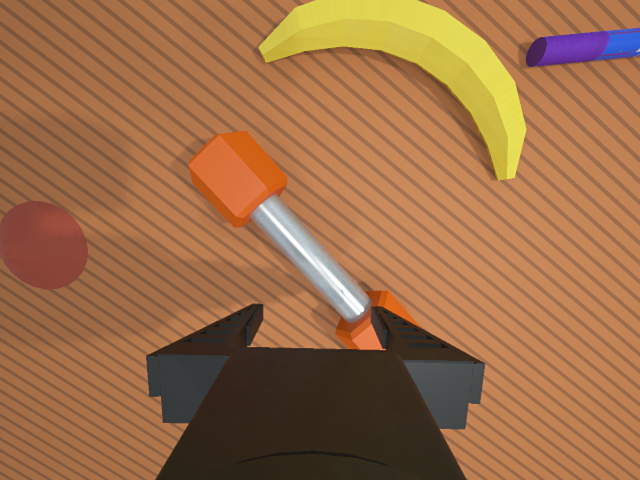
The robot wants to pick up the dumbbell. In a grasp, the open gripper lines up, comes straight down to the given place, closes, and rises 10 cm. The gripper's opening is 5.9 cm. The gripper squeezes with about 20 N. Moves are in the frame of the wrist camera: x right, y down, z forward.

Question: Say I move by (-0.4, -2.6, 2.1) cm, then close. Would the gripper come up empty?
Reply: Yes

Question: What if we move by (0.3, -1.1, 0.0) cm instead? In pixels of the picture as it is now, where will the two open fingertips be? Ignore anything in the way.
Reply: (270, 291) and (376, 293)

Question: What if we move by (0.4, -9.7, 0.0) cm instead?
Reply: (271, 136) and (378, 138)

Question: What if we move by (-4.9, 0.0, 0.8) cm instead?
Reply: (182, 307) and (283, 309)

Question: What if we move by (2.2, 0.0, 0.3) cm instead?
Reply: (303, 309) and (407, 312)

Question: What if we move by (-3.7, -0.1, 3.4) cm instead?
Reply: (222, 295) and (307, 297)

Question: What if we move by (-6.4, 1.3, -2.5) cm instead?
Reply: (108, 356) and (240, 358)

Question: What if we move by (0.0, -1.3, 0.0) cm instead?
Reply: (264, 287) and (370, 289)
